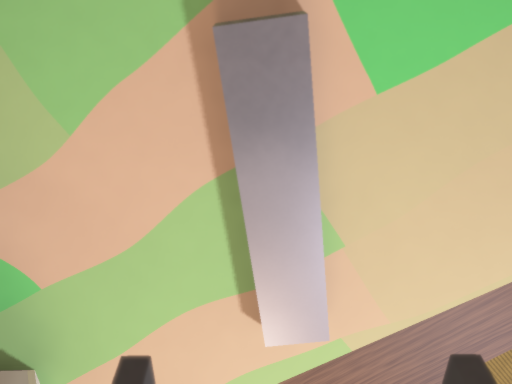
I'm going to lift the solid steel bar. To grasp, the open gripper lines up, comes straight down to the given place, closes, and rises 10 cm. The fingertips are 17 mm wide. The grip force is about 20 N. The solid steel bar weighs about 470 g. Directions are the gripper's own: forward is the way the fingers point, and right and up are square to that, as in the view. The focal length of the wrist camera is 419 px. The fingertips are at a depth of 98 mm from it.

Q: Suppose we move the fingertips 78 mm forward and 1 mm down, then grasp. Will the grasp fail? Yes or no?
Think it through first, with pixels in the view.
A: Open fingertips: (197, 212) and (363, 211)
Their height above the table: 15 mm
Way in: clear.
Between the pads: nothing. They close 2 mm short of it.
Answer: Yes
